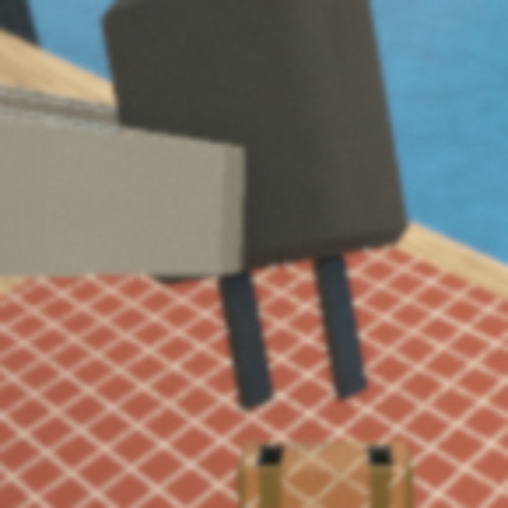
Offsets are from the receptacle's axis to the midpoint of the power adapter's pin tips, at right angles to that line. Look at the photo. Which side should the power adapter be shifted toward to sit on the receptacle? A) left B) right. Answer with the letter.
B

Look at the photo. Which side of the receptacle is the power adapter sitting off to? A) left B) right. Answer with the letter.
A

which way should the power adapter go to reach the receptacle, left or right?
right

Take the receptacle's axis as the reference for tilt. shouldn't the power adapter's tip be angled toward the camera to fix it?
no

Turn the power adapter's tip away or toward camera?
away

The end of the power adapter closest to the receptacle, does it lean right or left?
It leans right.

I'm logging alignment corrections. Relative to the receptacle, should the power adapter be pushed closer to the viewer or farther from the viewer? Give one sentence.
It should be pushed closer to the viewer.

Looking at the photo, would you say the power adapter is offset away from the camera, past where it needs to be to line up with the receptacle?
Yes
